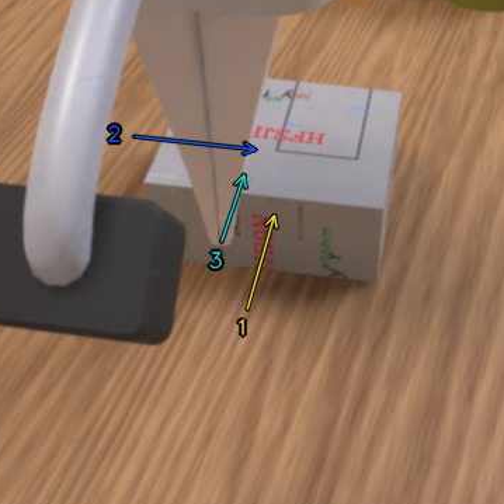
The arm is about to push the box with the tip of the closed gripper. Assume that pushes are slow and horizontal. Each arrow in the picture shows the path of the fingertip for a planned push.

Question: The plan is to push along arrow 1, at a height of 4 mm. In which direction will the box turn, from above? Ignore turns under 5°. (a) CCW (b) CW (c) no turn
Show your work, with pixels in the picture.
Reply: The push goes from [247, 309] to [274, 215].
In the picture, it goes mostly up.
The center of mass is at [281, 172]. Projected to the push's height, it's at [282, 200].
The push's line passes through the center of mass.
Pushing up, through the center of mass, slides it with almost no turn.
Answer: c
